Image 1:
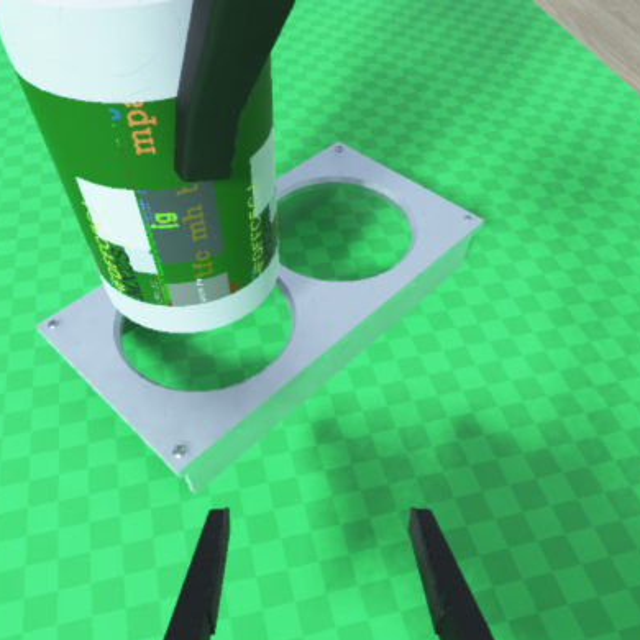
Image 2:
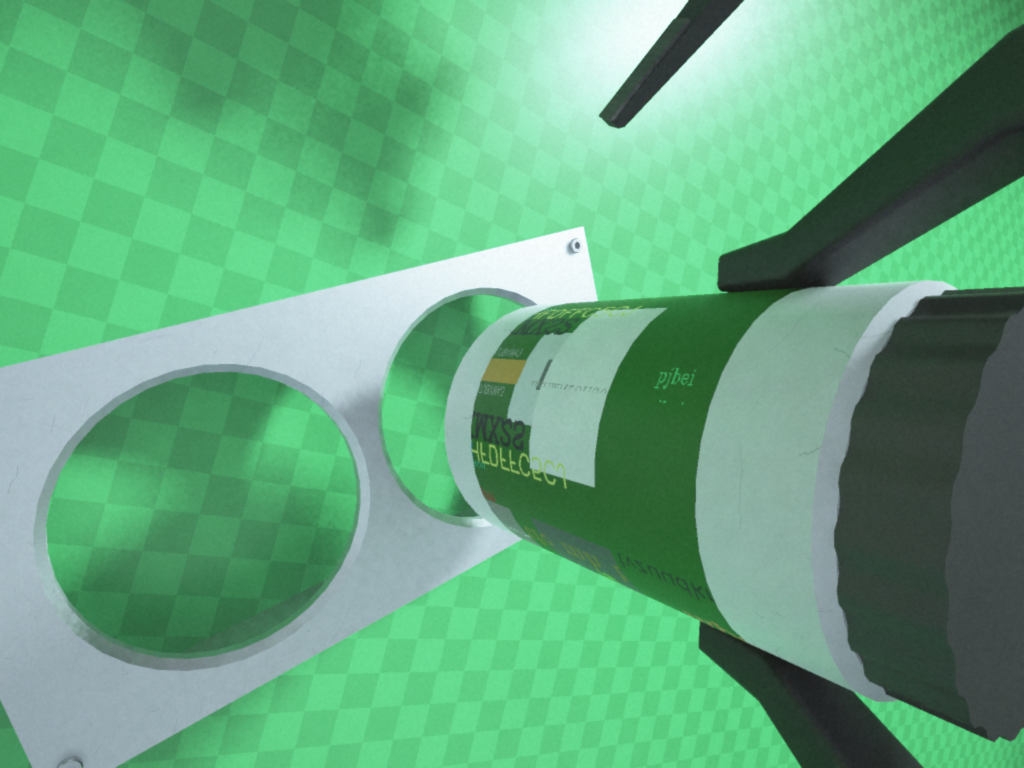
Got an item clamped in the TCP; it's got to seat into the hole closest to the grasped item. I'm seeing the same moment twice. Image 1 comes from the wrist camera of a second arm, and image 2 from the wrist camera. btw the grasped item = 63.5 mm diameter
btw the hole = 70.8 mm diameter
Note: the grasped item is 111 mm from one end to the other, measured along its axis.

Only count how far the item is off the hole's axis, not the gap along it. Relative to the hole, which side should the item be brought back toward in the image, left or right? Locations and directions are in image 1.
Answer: Right
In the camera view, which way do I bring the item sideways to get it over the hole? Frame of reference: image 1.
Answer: To the right
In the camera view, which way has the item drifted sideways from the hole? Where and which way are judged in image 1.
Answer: To the left
